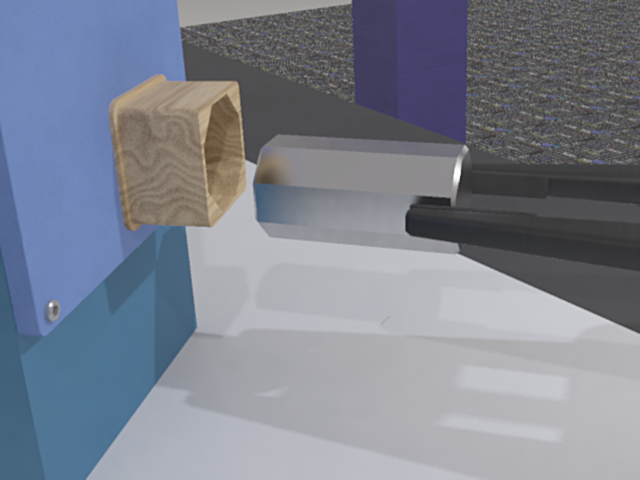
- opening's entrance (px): (224, 152)
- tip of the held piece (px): (270, 185)
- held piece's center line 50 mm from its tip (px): (416, 196)
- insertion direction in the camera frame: [-0.97, -0.05, 0.22]
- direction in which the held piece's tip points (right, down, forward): [-0.95, -0.09, 0.30]
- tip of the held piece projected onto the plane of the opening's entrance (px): (261, 185)
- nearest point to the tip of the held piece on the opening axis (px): (234, 152)

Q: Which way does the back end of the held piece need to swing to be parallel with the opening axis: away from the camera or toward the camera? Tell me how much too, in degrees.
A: away, 4.8 deg

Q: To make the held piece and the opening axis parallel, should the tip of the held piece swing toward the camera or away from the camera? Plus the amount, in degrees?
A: toward, 4.8 deg

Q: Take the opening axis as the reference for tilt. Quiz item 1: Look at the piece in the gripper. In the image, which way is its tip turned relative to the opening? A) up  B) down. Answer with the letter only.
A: A

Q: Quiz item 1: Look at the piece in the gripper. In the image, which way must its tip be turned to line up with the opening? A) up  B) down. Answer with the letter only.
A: B

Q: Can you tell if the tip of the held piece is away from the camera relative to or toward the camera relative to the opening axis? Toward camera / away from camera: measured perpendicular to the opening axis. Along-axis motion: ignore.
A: away
